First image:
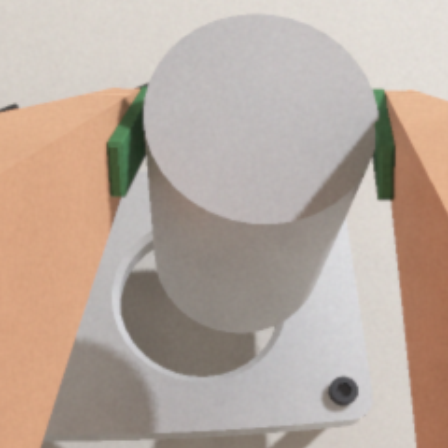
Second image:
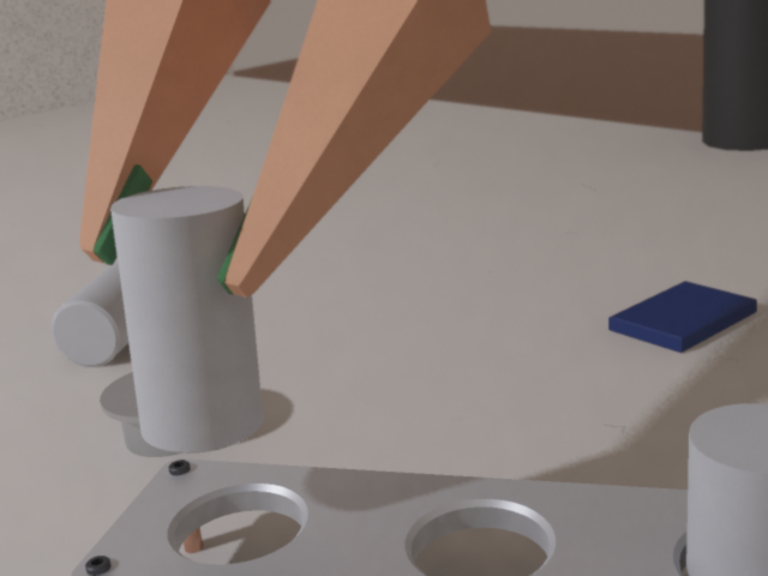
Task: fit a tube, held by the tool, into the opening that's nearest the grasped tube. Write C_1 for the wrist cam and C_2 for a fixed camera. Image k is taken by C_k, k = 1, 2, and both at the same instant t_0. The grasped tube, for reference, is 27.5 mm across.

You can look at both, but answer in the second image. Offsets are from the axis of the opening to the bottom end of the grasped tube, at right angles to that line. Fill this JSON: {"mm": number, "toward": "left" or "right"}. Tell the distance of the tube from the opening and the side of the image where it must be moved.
{"mm": 4.3, "toward": "right"}
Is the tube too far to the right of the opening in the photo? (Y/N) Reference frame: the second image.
N
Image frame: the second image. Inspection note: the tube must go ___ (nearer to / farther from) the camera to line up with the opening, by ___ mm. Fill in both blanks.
Nearer to, 2.9 mm
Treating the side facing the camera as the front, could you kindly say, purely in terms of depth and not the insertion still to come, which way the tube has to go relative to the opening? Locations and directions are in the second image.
Toward the front
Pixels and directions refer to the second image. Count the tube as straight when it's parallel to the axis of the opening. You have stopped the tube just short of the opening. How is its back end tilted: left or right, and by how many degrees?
Right, 3°
